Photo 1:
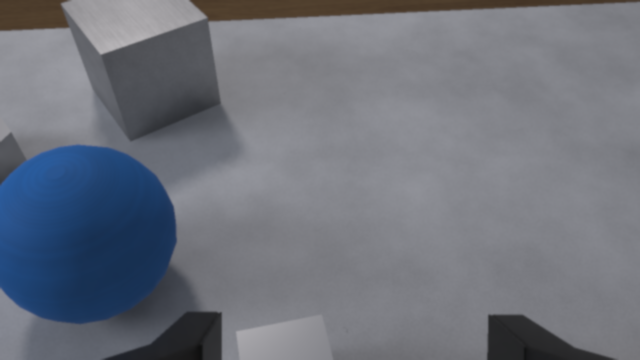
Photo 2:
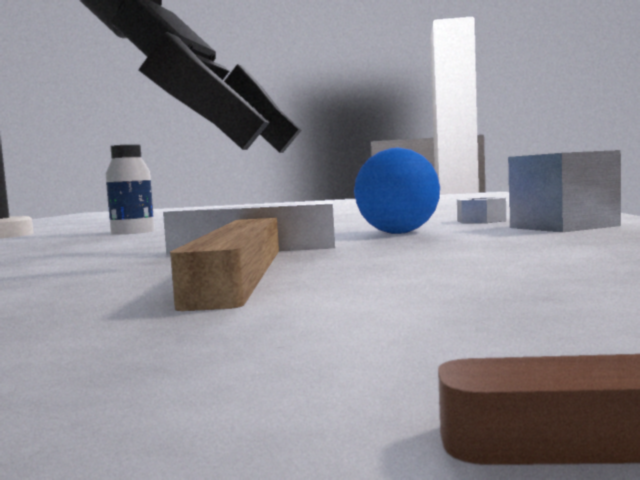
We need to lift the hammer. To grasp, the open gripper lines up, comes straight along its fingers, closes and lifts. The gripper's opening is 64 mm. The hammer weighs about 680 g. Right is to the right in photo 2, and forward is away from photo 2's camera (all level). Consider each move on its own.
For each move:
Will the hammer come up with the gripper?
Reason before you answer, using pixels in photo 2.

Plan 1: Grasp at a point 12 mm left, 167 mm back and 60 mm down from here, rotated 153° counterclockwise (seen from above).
Open fingertips: [149, 285] and [279, 260]
Their height above the table: 13 mm
Way in: clear.
The fingers overlap it by 13 mm from their tips.
They meet a corner or a slope.
That's too steep for friction to hold.
Answer: No.

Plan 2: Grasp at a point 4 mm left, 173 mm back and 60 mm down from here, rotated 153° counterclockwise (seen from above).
Open fingertips: [169, 287] and [298, 260]
Their height above the table: 13 mm
Way in: clear.
The fingers overlap it by 6 mm from their tips.
They meet a corner or a slope.
That's too steep for friction to hold.
Answer: No.
